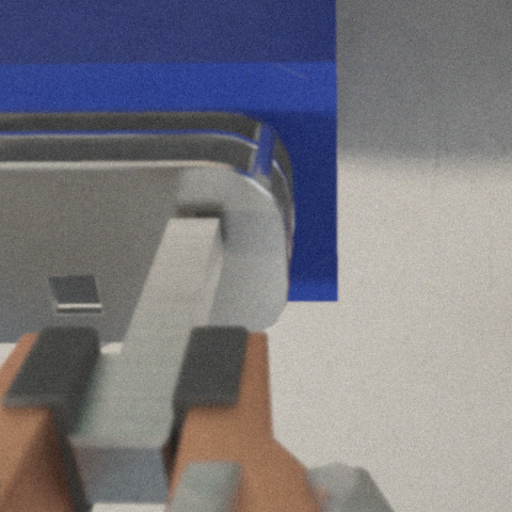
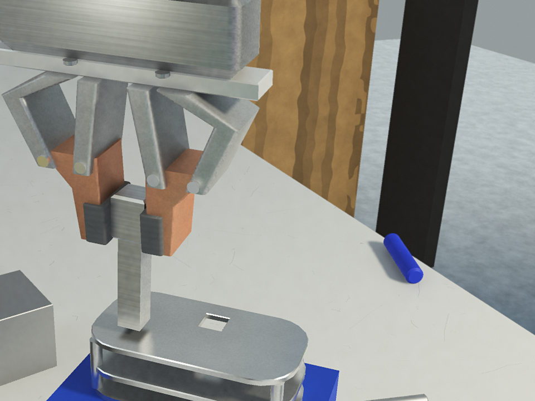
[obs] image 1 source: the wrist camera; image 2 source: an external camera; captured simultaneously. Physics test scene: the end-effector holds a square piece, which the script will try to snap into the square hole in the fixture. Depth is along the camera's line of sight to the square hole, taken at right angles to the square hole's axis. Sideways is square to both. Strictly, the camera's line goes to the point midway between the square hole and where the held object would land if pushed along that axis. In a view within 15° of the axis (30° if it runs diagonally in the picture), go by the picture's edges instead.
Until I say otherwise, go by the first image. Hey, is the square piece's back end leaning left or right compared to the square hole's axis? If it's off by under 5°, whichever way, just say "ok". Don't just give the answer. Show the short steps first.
Tip at (197, 239)
50 mm back along its center line: (137, 430)
If it were straight, that would be at (146, 431)
The difference has a component of 8.6 px left
At about 6.87 px/mm, that's 8.6 / 6.87 = 1.3 mm
Its back end leans asin(1.3 / 50) = 1° that way, so its tip points right
Answer: ok

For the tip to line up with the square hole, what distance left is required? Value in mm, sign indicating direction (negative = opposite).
19.5

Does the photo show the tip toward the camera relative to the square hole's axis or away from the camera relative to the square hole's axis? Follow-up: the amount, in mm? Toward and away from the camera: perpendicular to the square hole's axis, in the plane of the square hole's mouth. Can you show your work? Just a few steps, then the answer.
The first image: tip at (197, 239), square hole at (74, 295)
The second image: tip at (133, 322), square hole at (213, 322)
Let g be the gap along the axis, d the offset away from the first image's camera, and s the offset to the right in the first image
s ≈ 19.5 mm
In the first image it looks -19.0 mm out along the axis: 0.67 g + 0.74 d - 0.06 s = -19.0
In the second image it looks -32.5 mm across the axis (right is positive): 0.68 d - 0.73 s = -32.5
Solving: g = 3.1 mm, d = -26.9 mm
Answer: toward, 26.9 mm

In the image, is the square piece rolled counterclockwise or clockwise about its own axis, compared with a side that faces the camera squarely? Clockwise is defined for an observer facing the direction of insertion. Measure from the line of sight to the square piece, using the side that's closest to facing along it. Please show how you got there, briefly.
Across its tip, its midline runs from (172, 238) to (221, 239)
Square to the camera, that would run from (173, 232) to (220, 246)
So it's rolled about 20° counterclockwise
Answer: counterclockwise
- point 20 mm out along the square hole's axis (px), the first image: (45, 360)
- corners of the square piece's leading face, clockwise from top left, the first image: (170, 218), (219, 218), (223, 259), (175, 258)
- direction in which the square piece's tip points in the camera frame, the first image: [0.02, -0.53, 0.85]
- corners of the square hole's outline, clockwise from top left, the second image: (206, 313), (229, 318), (221, 331), (197, 325)
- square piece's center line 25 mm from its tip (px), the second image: (134, 268)
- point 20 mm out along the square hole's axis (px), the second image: (215, 280)
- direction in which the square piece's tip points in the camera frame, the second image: [-0.08, 0.91, 0.41]
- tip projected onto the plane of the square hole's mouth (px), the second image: (134, 328)
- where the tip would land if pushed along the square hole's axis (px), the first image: (199, 230)
